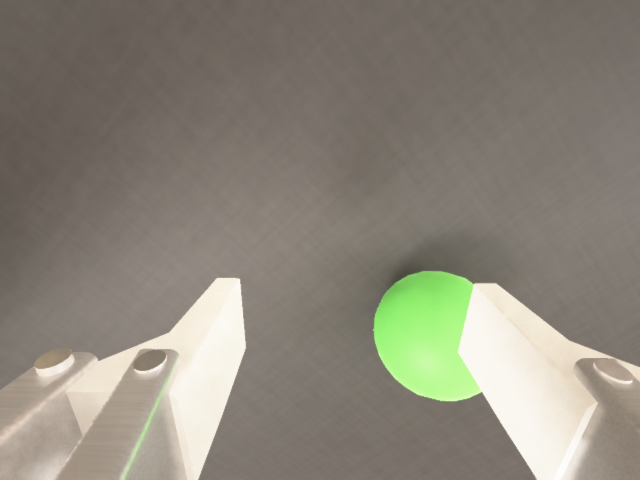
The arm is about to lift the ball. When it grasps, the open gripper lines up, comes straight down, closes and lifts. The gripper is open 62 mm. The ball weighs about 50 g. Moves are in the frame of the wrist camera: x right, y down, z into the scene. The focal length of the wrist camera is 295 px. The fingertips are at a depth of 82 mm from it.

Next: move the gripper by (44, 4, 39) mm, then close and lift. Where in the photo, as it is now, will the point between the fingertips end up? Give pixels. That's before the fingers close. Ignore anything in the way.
(449, 302)

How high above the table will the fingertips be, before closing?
31 mm

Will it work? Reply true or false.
true

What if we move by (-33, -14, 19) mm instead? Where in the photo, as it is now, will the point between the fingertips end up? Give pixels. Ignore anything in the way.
(252, 262)

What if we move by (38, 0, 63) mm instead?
(416, 283)

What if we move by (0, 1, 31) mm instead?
(344, 300)

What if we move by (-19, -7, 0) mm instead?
(284, 291)

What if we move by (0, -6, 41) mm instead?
(342, 277)

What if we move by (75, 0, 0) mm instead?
(622, 317)

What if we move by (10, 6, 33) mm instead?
(371, 311)

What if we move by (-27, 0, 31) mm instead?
(274, 296)
